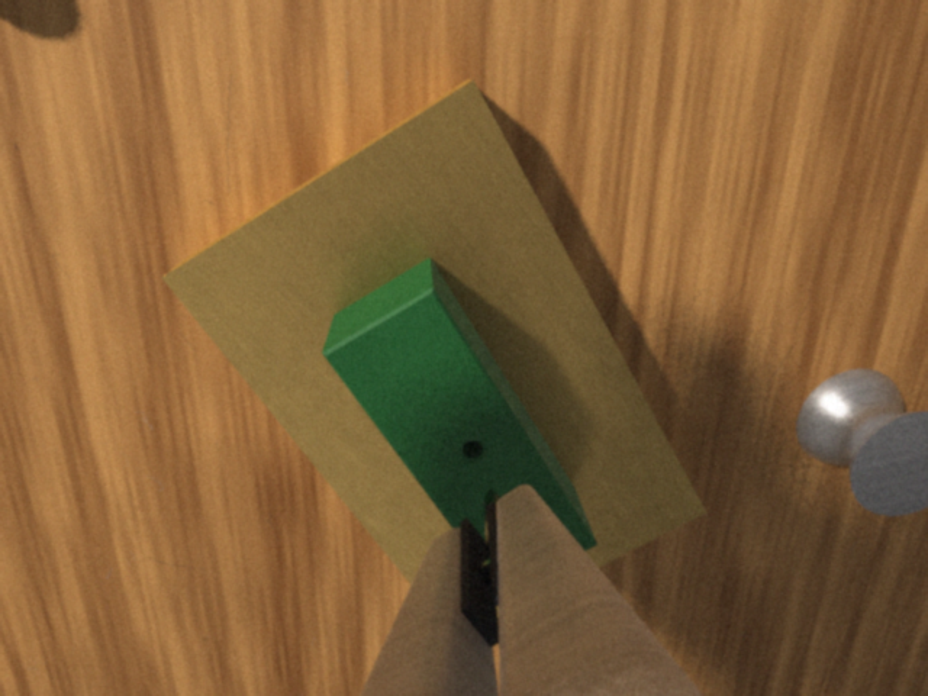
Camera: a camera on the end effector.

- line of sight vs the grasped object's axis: 28°
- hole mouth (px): (472, 451)
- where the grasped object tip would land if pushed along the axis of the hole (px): (482, 444)

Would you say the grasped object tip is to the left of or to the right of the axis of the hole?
right

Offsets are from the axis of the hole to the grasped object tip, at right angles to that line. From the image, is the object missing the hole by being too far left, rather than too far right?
No
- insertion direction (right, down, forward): [-0.07, -0.38, 0.92]
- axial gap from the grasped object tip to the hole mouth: 17 mm

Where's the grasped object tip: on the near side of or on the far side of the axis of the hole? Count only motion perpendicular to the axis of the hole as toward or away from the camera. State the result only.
near side

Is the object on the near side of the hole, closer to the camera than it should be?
Yes
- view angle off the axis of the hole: 31°
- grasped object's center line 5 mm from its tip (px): (492, 501)
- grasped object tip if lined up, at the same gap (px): (480, 496)
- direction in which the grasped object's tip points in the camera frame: [-0.01, -0.28, 0.96]
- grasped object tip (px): (491, 489)
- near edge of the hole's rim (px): (471, 442)
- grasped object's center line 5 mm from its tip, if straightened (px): (494, 503)
